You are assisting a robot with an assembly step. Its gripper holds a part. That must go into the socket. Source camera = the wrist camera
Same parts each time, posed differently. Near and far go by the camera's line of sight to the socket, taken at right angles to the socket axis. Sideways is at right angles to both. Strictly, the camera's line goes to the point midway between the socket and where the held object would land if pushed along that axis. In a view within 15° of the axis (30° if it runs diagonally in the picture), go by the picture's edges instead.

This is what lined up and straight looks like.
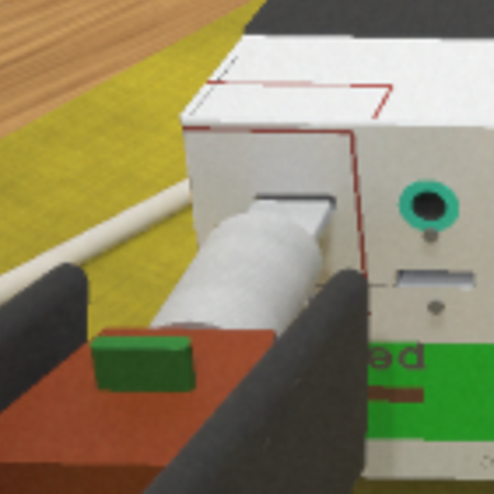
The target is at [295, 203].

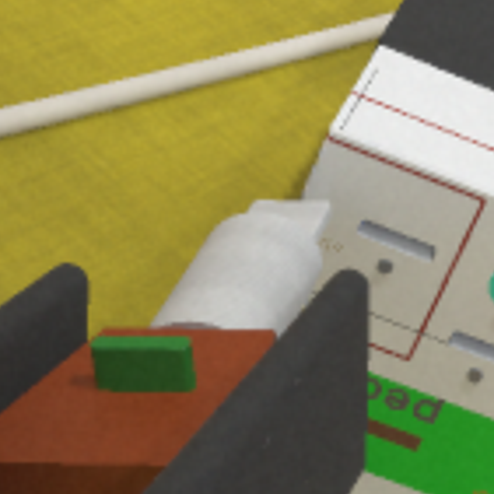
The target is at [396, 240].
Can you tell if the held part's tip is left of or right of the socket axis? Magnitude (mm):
Left, 13 mm

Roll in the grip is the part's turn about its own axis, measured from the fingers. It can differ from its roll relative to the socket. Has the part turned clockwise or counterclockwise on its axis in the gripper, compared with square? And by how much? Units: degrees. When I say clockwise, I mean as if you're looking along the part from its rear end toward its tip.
0 degrees

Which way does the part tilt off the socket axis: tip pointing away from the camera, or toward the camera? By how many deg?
0 degrees
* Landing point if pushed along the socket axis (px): [299, 197]

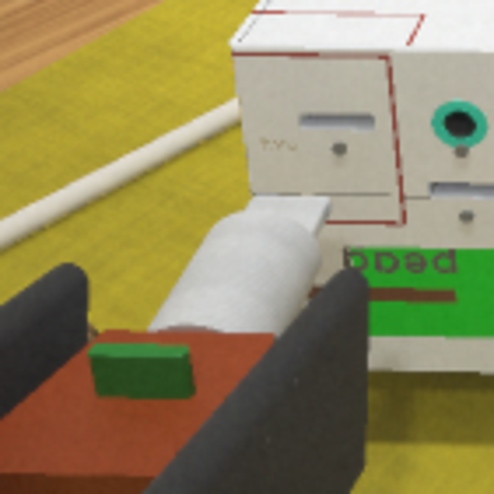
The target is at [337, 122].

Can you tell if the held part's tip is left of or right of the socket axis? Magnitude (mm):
0 mm

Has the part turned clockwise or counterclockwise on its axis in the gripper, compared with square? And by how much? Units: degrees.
0 degrees

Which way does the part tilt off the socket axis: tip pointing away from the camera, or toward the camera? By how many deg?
0 degrees
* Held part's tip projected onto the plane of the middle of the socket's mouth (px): [337, 121]

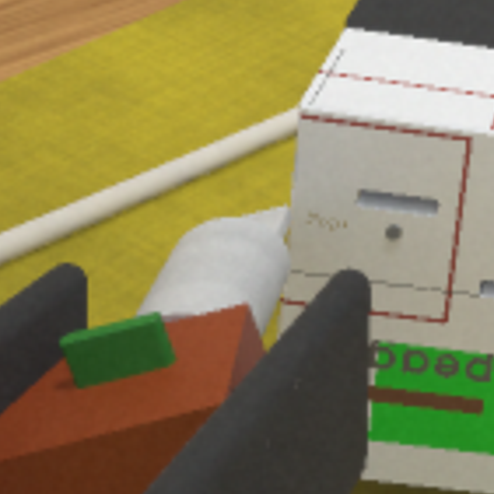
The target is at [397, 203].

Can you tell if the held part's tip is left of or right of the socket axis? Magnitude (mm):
Left, 15 mm

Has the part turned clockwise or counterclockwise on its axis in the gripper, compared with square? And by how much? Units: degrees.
Counterclockwise, 13 degrees

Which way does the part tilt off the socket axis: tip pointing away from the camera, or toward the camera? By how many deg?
Away, 5 degrees
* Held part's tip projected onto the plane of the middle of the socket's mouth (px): [256, 214]

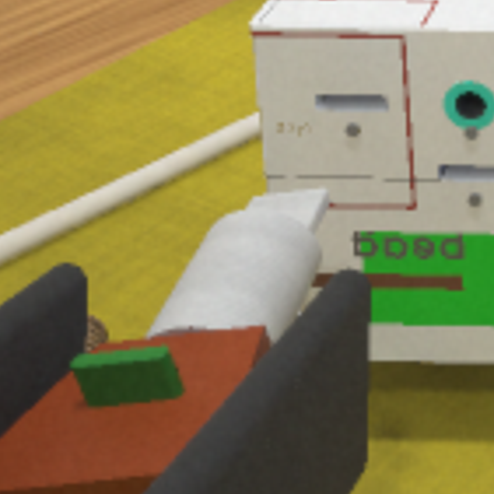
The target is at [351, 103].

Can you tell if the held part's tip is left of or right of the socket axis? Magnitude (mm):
0 mm

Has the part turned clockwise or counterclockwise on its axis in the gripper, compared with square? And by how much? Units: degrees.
Counterclockwise, 9 degrees

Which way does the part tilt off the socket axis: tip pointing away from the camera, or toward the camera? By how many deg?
Toward, 4 degrees
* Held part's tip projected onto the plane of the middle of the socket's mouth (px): [352, 102]

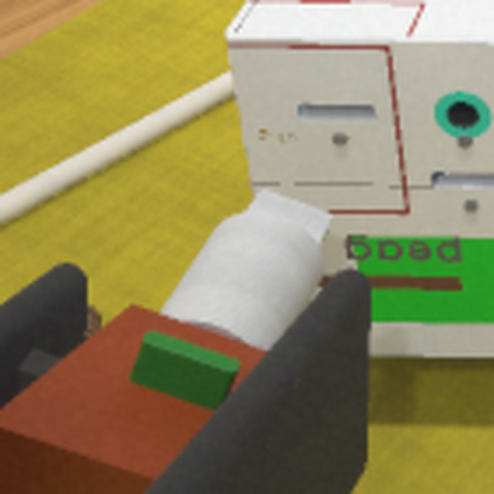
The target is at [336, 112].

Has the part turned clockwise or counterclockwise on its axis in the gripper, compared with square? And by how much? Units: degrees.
Clockwise, 23 degrees

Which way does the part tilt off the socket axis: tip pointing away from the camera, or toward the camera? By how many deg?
Away, 5 degrees
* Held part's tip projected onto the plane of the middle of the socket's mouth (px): [331, 137]

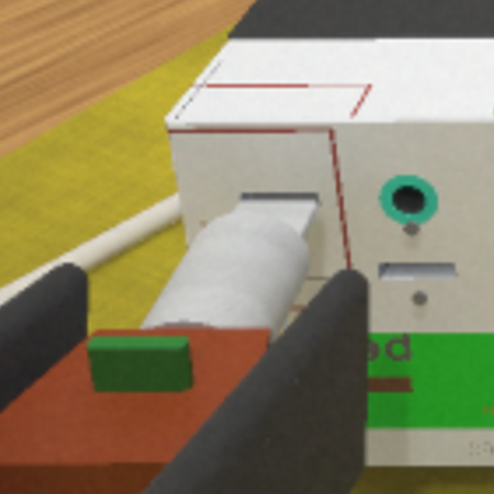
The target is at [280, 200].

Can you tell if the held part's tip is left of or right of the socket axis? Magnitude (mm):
0 mm

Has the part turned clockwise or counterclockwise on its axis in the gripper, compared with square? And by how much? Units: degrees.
0 degrees
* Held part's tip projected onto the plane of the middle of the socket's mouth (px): [295, 181]
